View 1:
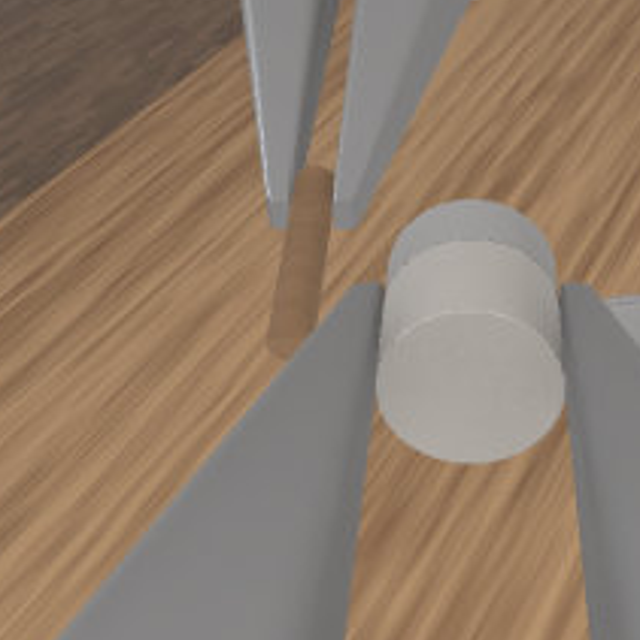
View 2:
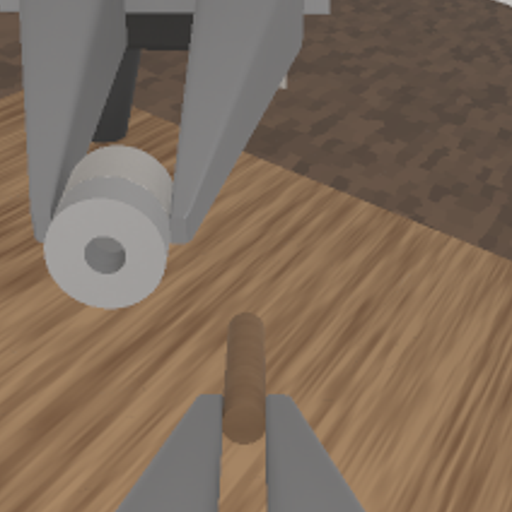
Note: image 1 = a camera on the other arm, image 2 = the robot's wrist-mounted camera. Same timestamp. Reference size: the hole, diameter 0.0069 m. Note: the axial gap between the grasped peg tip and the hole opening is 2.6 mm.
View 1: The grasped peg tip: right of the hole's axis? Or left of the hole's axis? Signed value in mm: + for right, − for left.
-21
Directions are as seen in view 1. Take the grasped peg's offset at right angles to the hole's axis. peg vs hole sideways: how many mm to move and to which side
21 mm, right
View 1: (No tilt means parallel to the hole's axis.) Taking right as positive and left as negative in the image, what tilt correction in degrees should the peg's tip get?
-2°
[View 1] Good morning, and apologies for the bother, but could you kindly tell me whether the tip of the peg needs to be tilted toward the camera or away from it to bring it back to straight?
Toward
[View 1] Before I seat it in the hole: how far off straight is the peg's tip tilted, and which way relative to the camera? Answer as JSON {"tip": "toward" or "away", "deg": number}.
{"tip": "away", "deg": 8}
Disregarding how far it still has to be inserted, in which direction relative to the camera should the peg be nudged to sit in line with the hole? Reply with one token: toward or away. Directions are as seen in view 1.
toward
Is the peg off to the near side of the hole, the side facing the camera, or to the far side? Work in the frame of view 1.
far
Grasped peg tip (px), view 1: [290, 344]
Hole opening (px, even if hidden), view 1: [471, 272]
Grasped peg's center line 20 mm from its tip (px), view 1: [305, 247]
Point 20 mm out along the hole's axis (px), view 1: [472, 195]
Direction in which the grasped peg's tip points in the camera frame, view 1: [-0.02, 0.64, -0.76]
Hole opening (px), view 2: [105, 255]
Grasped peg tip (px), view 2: [246, 329]
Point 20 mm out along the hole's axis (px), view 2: [87, 314]
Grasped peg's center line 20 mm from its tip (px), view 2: [245, 378]
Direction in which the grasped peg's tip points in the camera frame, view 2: [0.00, -0.44, 0.90]
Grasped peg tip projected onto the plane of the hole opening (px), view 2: [246, 321]
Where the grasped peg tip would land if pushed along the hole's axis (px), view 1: [287, 355]
